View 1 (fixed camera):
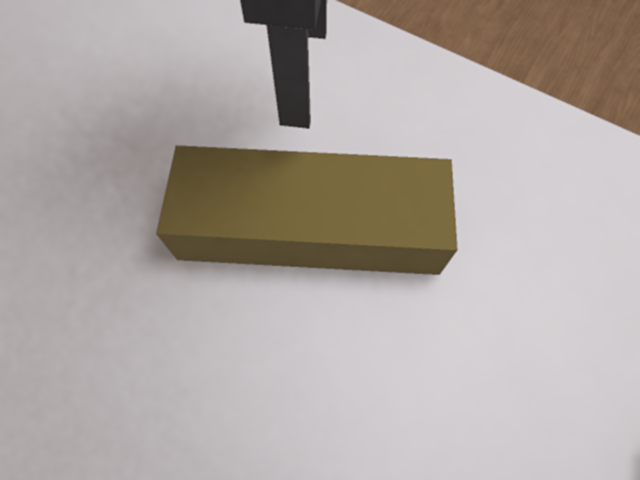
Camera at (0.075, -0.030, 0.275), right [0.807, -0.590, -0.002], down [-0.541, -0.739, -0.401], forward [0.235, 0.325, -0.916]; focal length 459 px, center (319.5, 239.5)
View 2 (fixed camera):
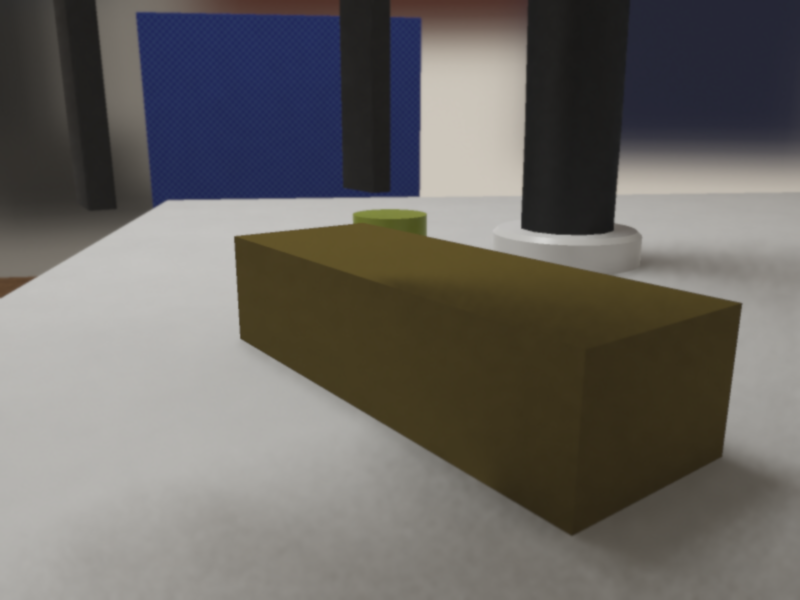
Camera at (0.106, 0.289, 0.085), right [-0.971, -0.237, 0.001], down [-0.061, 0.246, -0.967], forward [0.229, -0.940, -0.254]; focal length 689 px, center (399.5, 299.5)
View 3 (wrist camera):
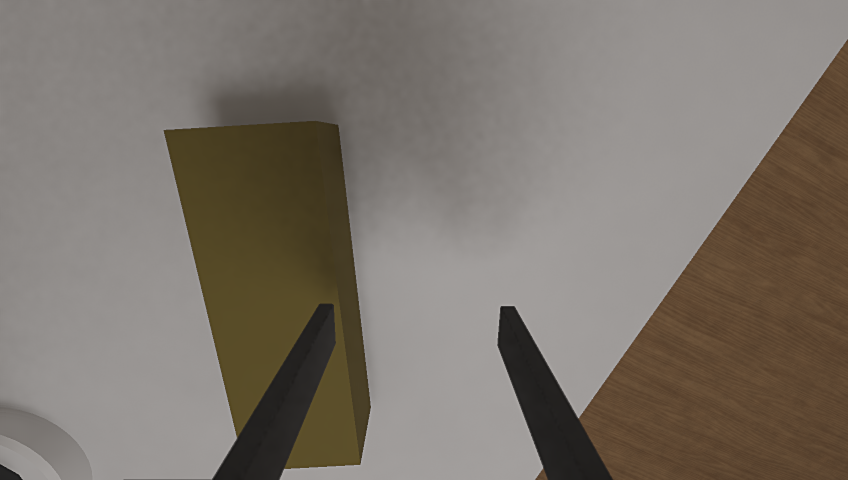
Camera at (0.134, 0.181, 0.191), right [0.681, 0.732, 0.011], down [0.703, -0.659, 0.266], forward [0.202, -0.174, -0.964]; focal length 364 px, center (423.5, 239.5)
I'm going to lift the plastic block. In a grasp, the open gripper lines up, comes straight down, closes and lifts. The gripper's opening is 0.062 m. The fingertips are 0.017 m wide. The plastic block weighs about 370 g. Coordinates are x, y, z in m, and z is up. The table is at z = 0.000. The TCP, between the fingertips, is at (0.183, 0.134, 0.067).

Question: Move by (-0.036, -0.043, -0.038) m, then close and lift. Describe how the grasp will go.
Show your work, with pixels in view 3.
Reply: Open fingertips: (234, 291) and (364, 293)
Their height above the table: 0.029 m
Way in: a finger hits the plastic block at (217, 285).
Answer: A finger hits the plastic block on the way in.

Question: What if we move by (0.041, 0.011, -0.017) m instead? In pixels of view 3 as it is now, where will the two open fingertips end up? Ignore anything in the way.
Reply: (428, 351) and (568, 352)

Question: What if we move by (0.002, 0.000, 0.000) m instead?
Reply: (338, 328) and (501, 330)
